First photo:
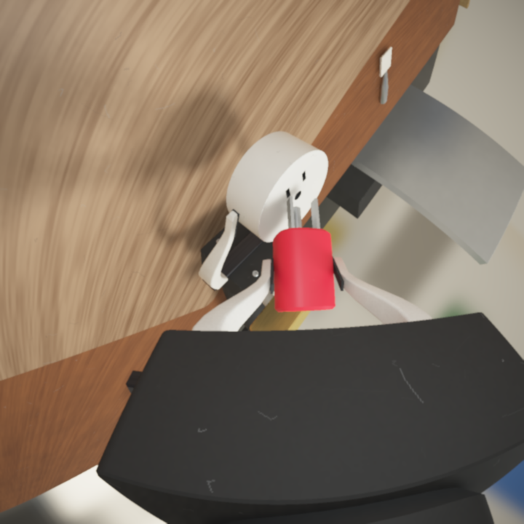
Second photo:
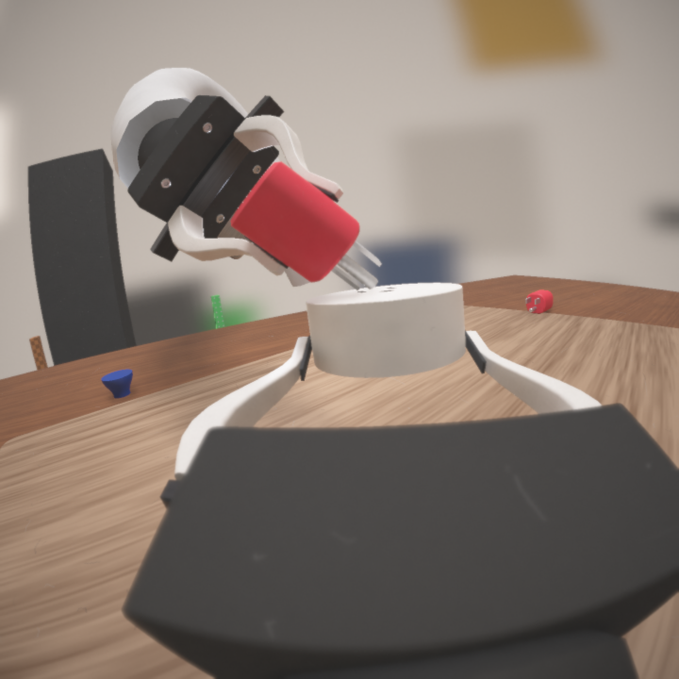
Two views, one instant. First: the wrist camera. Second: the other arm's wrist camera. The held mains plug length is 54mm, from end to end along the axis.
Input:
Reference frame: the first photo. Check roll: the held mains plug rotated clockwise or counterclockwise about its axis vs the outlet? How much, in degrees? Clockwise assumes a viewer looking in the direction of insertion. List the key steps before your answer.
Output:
Across its tip, its midline runs from x=285, y=202 to x=312, y=204
Matched to the outlet, that would run from x=285, y=204 to x=312, y=202
So it's rolled about 18° clockwise
Answer: 18° clockwise
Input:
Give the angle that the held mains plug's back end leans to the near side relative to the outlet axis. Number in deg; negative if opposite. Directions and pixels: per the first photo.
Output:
+15
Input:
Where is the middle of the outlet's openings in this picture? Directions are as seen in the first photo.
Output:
x=297, y=189
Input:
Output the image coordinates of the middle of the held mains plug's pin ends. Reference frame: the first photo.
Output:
x=299, y=203
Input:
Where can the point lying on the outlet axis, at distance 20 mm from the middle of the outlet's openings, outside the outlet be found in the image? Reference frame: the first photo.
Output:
x=328, y=210
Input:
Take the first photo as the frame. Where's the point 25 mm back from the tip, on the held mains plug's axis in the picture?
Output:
x=302, y=250
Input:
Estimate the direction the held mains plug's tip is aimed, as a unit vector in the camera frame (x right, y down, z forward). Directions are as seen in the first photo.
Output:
[-0.02, -0.98, 0.20]
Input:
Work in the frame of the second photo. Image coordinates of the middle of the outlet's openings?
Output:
x=381, y=290
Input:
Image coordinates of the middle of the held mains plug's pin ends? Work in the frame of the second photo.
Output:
x=370, y=279
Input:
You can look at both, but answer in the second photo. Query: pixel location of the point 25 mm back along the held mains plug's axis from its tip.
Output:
x=319, y=239
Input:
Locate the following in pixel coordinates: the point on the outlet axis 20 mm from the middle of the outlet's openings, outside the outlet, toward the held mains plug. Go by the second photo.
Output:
x=375, y=239
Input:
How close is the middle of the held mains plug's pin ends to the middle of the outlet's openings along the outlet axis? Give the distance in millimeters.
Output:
4.9 mm
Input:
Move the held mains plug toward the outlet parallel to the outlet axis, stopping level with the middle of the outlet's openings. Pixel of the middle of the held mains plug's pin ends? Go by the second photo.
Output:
x=372, y=292
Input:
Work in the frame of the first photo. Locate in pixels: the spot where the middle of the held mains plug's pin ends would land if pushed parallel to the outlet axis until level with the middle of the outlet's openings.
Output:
x=291, y=198
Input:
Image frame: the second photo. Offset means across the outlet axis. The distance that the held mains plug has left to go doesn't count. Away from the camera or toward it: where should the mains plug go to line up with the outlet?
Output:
Away from it
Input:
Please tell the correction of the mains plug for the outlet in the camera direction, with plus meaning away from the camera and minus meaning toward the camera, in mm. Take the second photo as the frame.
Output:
+4.0 mm
